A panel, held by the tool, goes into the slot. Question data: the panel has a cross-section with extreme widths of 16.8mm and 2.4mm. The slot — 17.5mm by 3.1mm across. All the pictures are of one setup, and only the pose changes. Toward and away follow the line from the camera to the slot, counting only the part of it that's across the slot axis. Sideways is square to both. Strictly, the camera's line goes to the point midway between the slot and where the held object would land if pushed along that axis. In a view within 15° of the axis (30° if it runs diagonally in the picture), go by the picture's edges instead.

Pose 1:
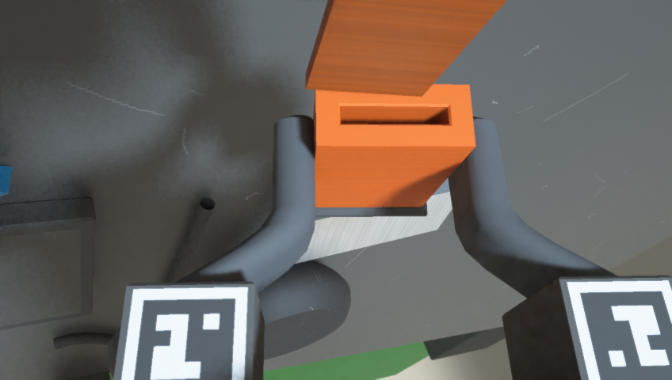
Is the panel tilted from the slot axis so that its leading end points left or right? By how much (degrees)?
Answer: left, 7.4°
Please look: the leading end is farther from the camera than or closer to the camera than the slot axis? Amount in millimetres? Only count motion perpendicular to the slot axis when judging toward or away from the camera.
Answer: closer, 2.1 mm
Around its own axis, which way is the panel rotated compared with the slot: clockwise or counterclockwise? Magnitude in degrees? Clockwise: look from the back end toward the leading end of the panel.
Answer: clockwise, 0.3°
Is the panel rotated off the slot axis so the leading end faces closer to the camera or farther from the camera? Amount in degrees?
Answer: farther, 1.4°
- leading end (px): (364, 85)
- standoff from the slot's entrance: 9.6 mm

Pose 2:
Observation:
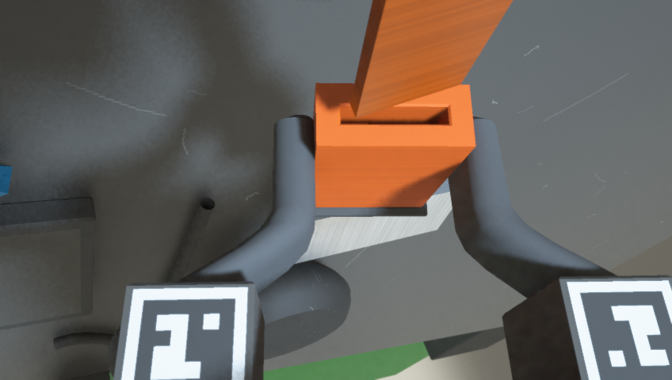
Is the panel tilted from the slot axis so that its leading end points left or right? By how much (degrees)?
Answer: 0.0°
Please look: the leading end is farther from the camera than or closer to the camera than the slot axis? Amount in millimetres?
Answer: farther, 0.2 mm
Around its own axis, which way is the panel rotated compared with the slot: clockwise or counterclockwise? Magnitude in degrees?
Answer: counterclockwise, 19.3°
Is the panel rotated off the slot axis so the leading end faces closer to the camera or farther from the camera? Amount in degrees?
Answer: 0.0°
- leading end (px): (405, 94)
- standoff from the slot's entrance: 6.9 mm

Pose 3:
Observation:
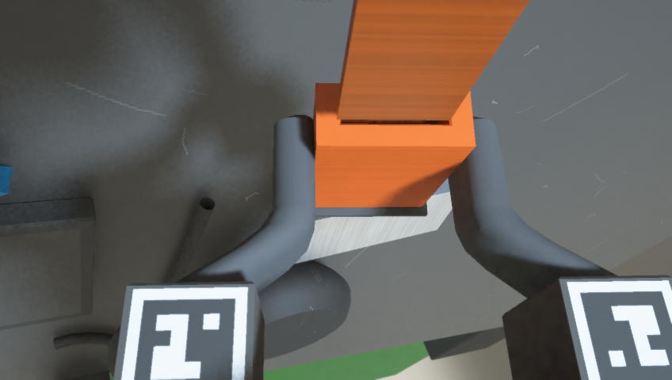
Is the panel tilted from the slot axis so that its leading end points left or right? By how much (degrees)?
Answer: right, 0.1°
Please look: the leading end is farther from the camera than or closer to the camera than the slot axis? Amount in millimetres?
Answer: closer, 2.8 mm
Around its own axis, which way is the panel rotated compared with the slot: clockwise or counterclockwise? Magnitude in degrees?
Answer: 0.0°
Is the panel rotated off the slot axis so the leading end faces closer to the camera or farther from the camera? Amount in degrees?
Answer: closer, 0.3°
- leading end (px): (393, 113)
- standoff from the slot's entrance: 5.7 mm

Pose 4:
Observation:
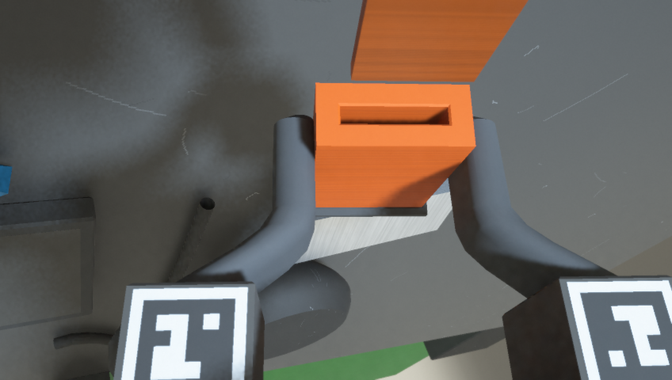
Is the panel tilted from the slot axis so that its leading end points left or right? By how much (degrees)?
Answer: 0.0°
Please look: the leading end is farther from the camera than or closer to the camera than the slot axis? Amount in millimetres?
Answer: 0.0 mm
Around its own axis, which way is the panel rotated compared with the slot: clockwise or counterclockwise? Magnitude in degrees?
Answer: 0.0°
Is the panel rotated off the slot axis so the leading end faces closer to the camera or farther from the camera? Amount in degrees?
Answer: 0.0°
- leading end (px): (412, 74)
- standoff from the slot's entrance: 13.1 mm

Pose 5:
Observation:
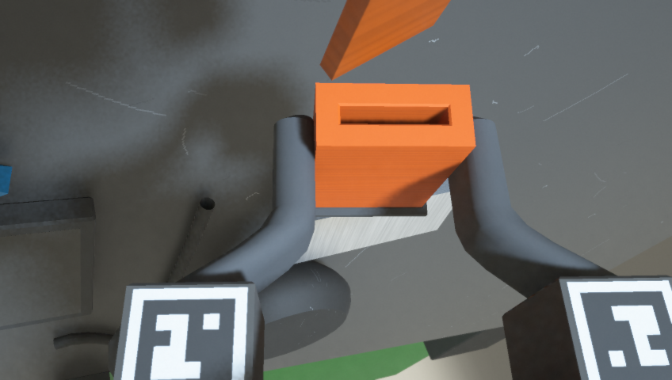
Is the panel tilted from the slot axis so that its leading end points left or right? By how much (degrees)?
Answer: left, 9.1°
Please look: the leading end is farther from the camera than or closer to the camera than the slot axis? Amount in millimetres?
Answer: closer, 2.0 mm
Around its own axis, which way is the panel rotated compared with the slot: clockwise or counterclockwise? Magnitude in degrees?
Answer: counterclockwise, 35.4°
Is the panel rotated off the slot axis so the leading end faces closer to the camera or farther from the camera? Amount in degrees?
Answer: closer, 6.8°
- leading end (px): (378, 45)
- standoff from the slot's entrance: 20.4 mm

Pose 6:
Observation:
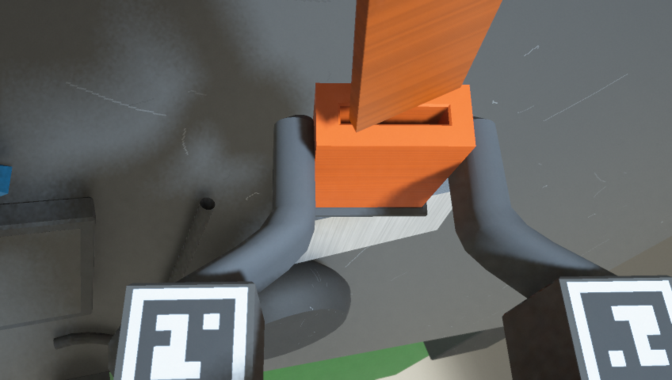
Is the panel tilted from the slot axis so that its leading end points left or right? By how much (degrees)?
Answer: right, 3.7°
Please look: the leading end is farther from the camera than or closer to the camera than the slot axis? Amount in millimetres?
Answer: closer, 1.8 mm
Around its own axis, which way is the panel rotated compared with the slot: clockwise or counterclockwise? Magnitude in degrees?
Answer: counterclockwise, 23.6°
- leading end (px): (405, 103)
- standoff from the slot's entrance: 8.0 mm

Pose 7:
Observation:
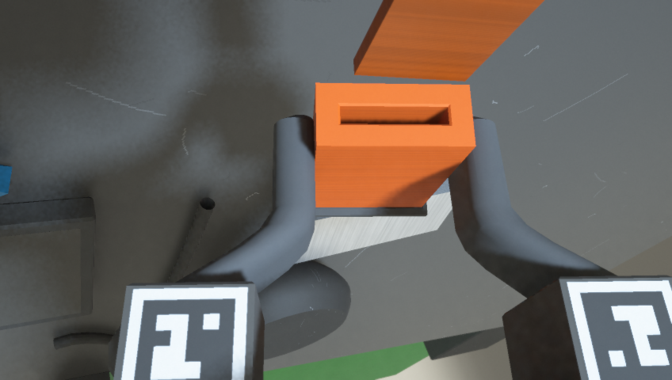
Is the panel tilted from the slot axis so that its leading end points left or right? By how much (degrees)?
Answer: left, 8.0°
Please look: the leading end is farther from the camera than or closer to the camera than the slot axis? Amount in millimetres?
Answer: farther, 2.6 mm
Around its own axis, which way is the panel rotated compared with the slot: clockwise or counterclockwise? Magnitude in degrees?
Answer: counterclockwise, 1.6°
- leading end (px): (409, 71)
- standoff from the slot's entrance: 9.2 mm

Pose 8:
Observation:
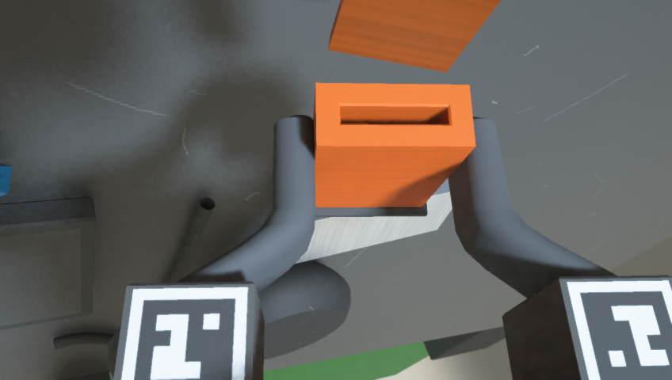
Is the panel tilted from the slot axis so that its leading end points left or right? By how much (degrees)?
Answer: left, 5.6°
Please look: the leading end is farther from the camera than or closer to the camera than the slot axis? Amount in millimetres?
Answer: farther, 2.0 mm
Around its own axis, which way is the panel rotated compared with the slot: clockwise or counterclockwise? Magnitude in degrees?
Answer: clockwise, 7.5°
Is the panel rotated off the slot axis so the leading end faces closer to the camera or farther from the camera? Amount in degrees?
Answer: closer, 2.2°
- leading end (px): (388, 54)
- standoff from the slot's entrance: 12.6 mm
